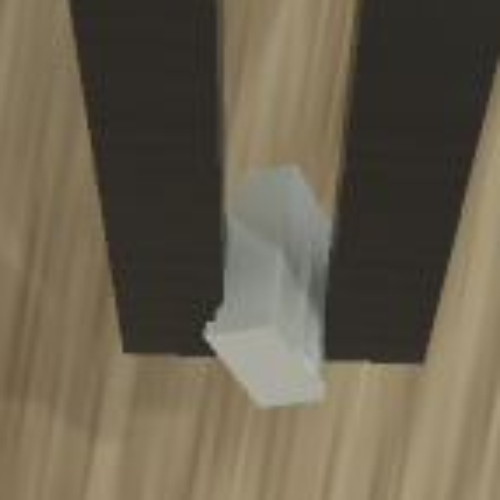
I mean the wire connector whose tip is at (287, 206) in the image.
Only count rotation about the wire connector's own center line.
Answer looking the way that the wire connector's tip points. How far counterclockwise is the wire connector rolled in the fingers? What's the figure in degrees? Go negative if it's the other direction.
25

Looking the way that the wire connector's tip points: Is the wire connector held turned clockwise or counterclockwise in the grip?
Counterclockwise

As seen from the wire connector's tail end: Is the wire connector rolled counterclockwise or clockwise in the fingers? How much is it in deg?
Counterclockwise, 25°

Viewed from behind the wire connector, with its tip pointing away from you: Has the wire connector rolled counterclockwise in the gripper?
Yes
